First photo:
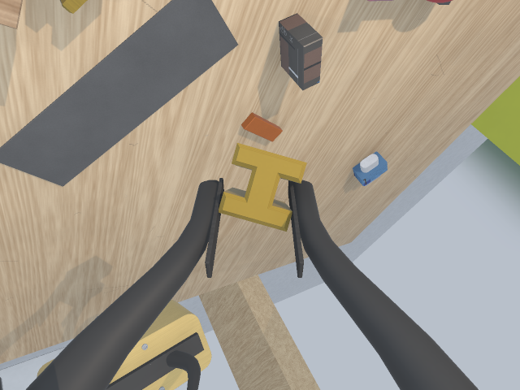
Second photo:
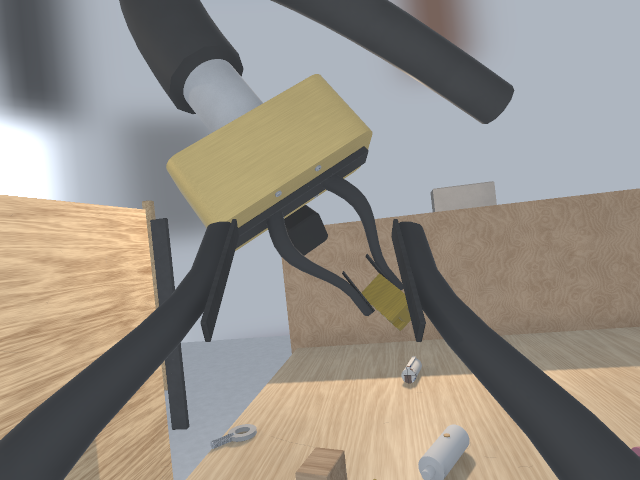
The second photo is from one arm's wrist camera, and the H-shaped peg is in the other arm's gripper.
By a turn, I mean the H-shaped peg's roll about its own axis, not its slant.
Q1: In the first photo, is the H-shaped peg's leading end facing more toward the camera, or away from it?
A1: away
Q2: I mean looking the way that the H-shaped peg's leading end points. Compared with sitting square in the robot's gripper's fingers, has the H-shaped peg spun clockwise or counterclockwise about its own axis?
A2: clockwise
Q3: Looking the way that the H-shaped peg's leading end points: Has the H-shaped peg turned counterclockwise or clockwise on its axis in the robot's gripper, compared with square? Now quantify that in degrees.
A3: clockwise, 16°
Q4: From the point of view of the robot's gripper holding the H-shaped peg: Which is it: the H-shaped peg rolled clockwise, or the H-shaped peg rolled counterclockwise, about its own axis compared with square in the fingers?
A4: clockwise
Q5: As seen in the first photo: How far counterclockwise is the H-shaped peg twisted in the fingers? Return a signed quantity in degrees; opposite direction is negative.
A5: -16
